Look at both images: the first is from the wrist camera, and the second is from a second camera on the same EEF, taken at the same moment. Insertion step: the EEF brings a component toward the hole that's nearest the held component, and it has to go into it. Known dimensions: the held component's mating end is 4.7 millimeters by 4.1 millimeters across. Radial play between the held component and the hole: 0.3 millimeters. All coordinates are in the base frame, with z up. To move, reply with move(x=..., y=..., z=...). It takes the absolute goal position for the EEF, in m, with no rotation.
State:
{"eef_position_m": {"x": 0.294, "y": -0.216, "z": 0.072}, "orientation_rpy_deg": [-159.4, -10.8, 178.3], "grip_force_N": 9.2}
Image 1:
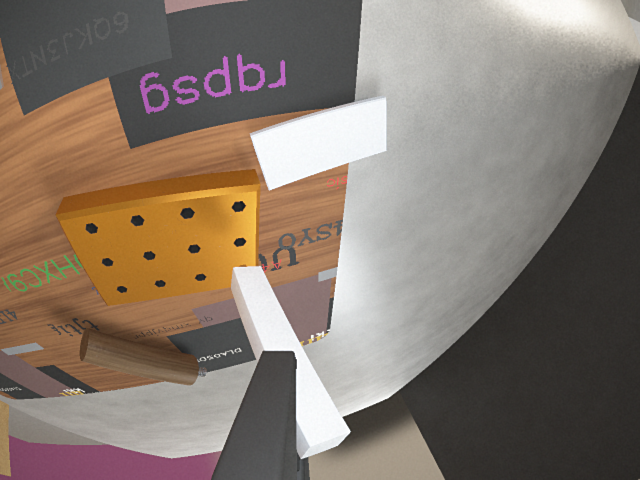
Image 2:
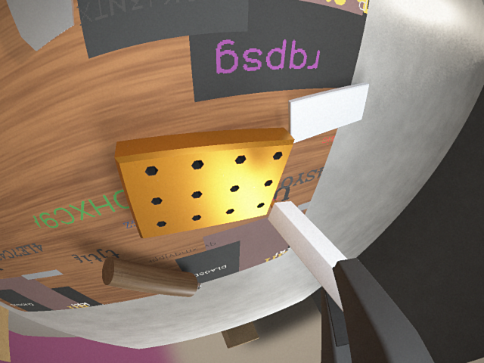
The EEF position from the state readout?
{"x": 0.294, "y": -0.216, "z": 0.072}

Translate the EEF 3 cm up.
move(x=0.294, y=-0.216, z=0.102)

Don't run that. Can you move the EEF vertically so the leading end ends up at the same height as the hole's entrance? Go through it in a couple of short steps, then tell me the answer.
Now at {"x": 0.294, "y": -0.216, "z": 0.072}
Move by {"x": 0.000, "y": 0.000, "z": -0.011}
x: 0.294 + 0.000 = 0.294
y: -0.216 + 0.000 = -0.216
z: 0.072 - 0.011 = 0.061
Answer: move(x=0.294, y=-0.216, z=0.061)
